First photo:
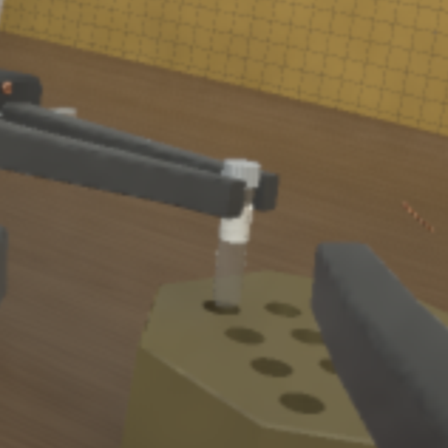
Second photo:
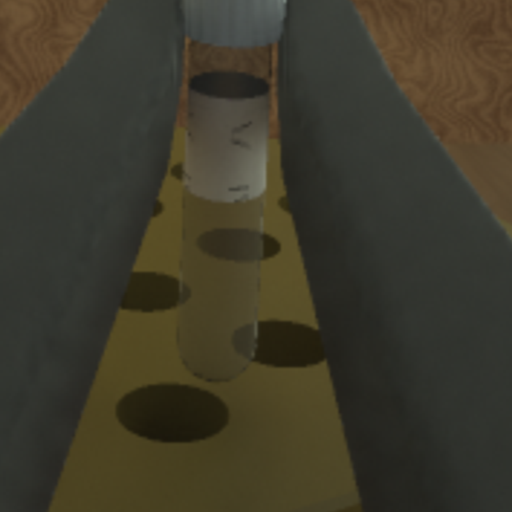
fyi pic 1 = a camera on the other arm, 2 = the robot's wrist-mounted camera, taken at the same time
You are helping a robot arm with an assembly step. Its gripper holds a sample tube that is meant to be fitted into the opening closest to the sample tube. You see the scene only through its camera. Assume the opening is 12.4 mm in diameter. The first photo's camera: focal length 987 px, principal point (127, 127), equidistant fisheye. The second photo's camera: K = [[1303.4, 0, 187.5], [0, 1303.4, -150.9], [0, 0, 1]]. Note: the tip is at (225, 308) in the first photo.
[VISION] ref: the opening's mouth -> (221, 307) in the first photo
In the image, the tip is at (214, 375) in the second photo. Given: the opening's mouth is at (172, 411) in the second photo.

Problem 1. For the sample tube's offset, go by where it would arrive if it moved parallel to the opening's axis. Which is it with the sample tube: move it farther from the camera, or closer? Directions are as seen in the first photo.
Move it farther from the camera, 6 mm.
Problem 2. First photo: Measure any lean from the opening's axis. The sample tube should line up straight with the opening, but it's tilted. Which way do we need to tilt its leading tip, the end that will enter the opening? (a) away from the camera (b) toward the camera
a
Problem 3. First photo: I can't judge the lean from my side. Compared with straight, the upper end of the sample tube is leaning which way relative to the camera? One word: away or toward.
away
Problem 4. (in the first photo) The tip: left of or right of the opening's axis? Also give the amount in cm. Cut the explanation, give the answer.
Right, 0.1 cm
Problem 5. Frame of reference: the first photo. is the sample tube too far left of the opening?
no
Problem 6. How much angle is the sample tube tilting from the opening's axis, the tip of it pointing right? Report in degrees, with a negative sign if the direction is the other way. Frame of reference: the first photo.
4
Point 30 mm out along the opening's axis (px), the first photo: (238, 218)
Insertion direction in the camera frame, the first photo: [-0.15, 0.97, 0.19]
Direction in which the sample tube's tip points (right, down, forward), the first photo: [-0.09, 0.98, 0.15]
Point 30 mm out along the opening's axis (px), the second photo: (185, 141)
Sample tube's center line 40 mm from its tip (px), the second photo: (232, 28)
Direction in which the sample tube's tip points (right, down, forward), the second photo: [-0.04, 0.99, 0.16]
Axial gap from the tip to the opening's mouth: 0.2 cm
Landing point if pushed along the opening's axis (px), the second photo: (213, 395)
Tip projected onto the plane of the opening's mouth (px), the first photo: (223, 314)
